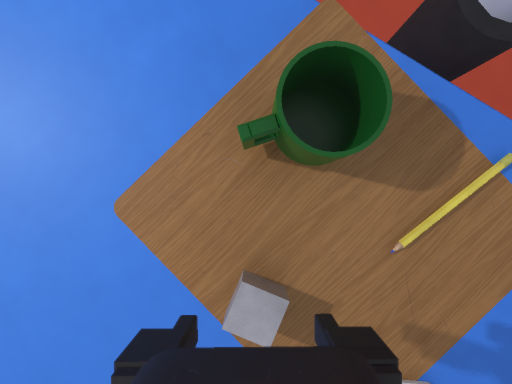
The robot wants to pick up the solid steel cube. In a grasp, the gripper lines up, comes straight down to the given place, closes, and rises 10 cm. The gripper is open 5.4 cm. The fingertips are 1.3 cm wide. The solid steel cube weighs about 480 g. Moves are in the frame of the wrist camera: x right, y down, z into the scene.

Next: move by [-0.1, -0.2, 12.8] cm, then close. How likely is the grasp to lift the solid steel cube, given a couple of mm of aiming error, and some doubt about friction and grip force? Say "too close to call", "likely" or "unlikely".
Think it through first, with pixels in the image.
Open fingertips: [222, 267] and [287, 266]
Their height above the table: 1.7 cm
Way in: clear.
The fingers overlap it by 2.1 cm from their tips.
They only catch its edge, so the first finger pushes it aside.
Answer: unlikely

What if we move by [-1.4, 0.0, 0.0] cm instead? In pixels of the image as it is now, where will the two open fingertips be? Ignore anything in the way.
[167, 328] and [283, 327]

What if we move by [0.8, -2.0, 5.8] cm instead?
[225, 261] and [311, 260]

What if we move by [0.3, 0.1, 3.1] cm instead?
[213, 309] and [311, 308]

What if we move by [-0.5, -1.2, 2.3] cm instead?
[195, 289] and [297, 288]

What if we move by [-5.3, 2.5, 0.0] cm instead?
[84, 382] and [200, 381]

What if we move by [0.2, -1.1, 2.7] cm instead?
[209, 288] and [309, 287]

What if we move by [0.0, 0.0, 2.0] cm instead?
[204, 313] and [307, 312]

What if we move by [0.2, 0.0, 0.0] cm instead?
[203, 328] and [319, 327]
